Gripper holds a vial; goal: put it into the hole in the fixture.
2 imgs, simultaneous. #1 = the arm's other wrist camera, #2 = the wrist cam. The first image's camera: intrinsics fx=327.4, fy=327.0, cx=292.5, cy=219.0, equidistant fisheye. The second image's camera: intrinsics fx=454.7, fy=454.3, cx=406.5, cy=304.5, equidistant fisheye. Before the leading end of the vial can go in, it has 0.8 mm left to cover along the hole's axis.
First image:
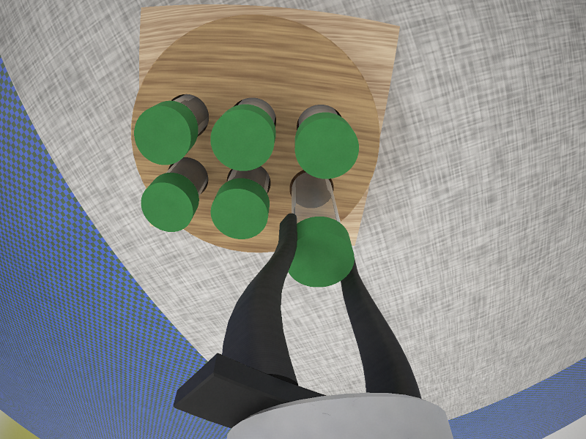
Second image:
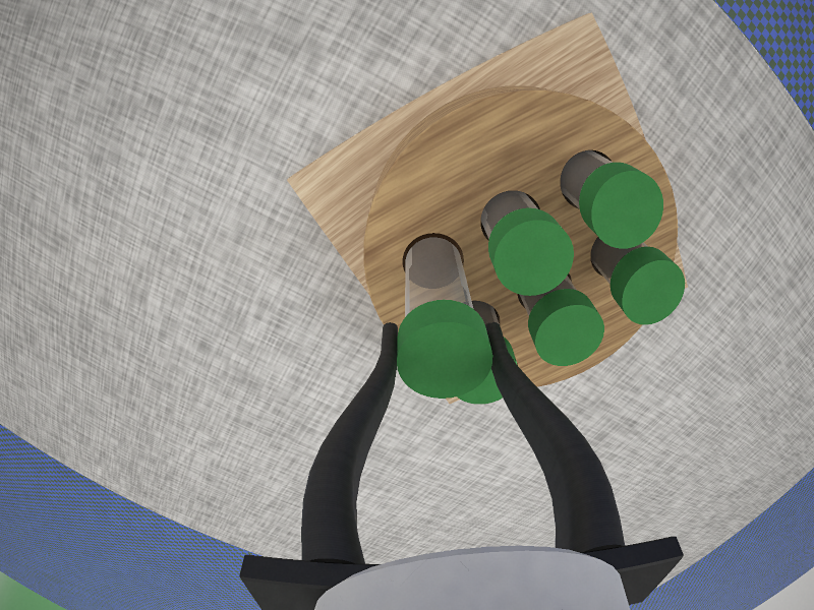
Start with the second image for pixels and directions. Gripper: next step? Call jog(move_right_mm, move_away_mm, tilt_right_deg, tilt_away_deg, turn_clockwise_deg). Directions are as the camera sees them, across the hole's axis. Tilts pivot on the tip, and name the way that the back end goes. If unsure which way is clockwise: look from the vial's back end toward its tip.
jog(0.0, 0.0, 0, 0, 0)

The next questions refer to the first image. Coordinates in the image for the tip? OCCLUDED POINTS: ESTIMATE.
[311, 189]

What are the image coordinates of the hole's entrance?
[311, 188]

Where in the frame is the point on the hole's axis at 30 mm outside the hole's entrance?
[314, 210]

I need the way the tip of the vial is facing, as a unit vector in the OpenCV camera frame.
[0.00, -0.51, 0.86]

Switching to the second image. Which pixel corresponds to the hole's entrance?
[433, 261]

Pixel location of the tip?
[433, 262]

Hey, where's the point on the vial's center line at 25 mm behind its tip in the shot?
[436, 286]

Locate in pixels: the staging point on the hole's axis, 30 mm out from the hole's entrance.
[436, 291]

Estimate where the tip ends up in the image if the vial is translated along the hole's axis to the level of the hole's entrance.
[433, 261]

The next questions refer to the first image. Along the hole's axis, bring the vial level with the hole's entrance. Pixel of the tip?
[311, 188]
